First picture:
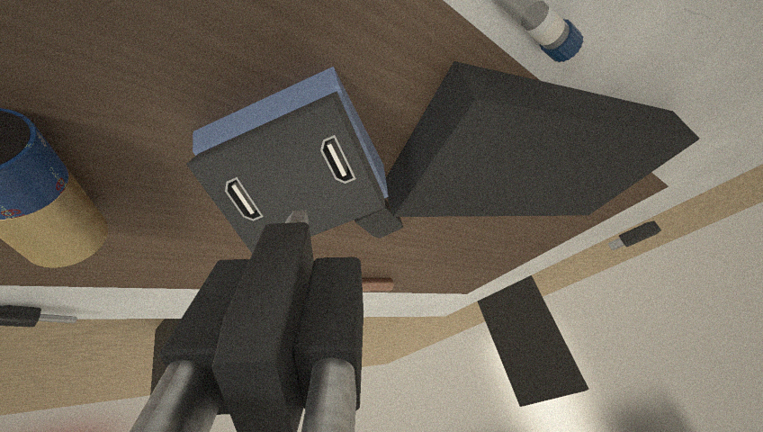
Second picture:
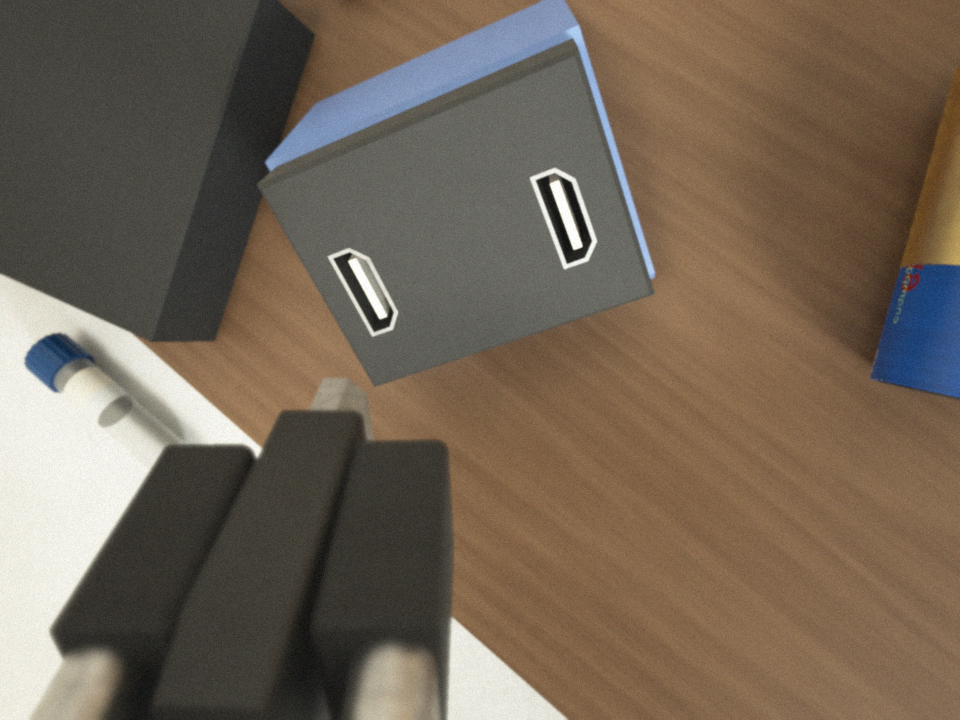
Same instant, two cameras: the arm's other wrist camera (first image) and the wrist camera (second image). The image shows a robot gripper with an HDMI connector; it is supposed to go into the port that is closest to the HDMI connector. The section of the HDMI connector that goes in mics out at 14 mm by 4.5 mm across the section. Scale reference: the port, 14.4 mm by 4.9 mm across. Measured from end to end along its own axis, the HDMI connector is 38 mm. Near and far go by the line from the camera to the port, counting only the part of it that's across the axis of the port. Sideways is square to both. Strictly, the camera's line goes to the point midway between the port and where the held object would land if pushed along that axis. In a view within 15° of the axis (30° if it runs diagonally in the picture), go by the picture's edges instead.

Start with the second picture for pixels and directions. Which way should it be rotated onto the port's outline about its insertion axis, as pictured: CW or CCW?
CCW
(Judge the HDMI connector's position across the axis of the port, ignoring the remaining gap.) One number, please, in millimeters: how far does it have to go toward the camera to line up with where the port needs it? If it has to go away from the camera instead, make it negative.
-4.7 mm
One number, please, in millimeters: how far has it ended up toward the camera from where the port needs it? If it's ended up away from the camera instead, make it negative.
+4.7 mm
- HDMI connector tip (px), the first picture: x=300, y=238
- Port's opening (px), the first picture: x=336, y=161
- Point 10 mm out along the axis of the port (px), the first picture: x=335, y=173
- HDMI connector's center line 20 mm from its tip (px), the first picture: x=283, y=304
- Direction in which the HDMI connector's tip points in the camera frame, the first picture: [-0.05, -0.49, 0.87]
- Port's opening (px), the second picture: x=367, y=291
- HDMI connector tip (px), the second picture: x=352, y=429
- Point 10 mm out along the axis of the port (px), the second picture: x=355, y=320
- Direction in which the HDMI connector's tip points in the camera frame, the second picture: [0.05, -0.52, 0.85]
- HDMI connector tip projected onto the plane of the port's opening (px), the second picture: x=403, y=278
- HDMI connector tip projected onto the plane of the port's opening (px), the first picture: x=318, y=169
